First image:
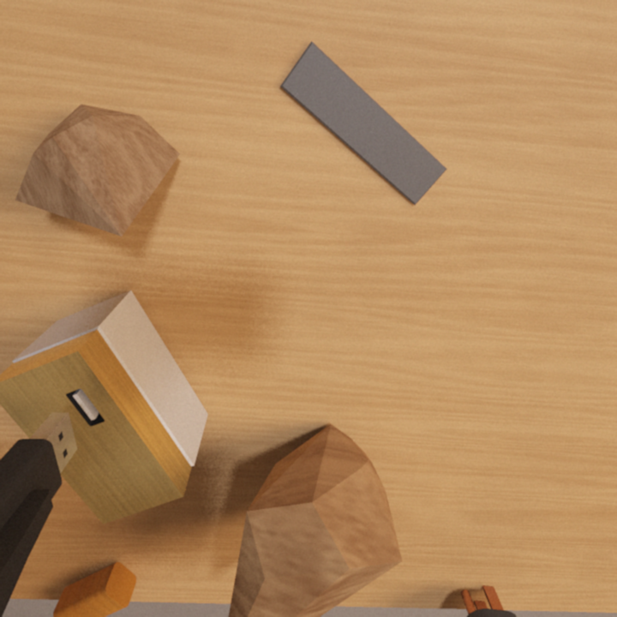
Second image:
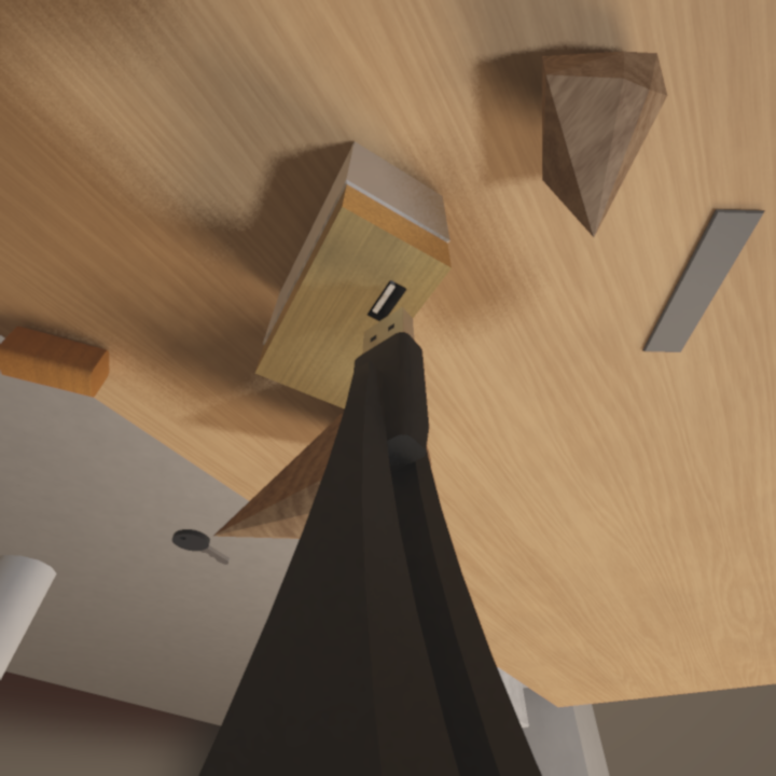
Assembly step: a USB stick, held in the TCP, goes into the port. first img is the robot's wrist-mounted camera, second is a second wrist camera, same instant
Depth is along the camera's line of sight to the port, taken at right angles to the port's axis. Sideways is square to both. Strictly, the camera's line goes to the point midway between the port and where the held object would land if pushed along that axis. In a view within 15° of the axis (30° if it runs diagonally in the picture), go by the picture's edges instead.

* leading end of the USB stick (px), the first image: (65, 430)
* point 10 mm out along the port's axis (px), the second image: (385, 325)
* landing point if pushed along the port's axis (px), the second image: (388, 299)
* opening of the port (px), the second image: (386, 302)

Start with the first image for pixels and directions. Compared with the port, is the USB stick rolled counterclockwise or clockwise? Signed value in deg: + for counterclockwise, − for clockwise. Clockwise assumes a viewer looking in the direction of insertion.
-22

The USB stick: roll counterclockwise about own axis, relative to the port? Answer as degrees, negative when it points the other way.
-22

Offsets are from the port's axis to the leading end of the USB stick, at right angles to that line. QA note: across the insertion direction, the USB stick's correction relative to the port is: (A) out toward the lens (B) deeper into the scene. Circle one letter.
B

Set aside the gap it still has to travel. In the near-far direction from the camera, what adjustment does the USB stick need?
Move it farther from the camera.
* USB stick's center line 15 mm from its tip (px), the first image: (33, 471)
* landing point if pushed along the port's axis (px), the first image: (83, 404)

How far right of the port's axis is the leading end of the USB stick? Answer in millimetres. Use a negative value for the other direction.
-1.0
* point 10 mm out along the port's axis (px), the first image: (69, 430)

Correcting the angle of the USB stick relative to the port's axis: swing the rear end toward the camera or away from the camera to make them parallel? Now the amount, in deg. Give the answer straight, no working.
1° away
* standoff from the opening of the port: 11.4 mm
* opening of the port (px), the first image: (85, 408)

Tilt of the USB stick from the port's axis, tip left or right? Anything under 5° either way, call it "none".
none
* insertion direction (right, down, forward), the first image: [-0.04, -0.41, 0.91]
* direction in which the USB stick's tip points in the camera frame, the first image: [-0.02, -0.38, 0.93]
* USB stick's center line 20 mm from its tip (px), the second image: (388, 379)
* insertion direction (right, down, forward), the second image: [0.02, -0.70, 0.71]
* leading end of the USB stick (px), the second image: (388, 325)

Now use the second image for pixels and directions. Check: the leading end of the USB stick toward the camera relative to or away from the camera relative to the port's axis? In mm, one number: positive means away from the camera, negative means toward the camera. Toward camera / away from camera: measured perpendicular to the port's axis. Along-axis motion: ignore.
-1.0

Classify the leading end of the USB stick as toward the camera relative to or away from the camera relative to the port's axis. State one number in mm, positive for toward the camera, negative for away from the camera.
1.0
